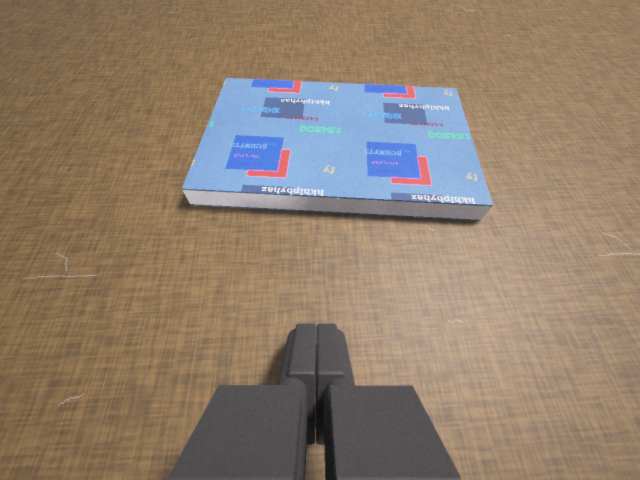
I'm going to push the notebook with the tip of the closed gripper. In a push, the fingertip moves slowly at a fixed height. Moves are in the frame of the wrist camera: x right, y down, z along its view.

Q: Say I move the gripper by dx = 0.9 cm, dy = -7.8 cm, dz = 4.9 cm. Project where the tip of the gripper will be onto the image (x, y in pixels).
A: (334, 169)

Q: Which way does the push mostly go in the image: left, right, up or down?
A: up

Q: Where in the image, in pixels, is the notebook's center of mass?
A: (337, 140)

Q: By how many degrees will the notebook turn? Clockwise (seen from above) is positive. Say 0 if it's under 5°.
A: 0

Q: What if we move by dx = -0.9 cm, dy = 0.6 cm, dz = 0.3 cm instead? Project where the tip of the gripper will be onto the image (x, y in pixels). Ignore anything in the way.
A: (293, 362)

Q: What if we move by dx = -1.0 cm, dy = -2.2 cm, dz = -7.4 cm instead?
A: (230, 392)
